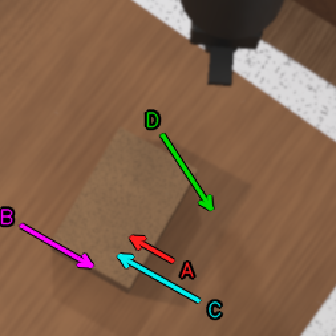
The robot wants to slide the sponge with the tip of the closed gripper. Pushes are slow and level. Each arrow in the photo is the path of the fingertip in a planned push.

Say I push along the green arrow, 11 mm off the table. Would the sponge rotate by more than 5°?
Yes

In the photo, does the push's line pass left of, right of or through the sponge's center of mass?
Right of it

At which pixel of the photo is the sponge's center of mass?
(124, 210)

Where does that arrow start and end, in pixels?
From (162, 135) to (210, 208)
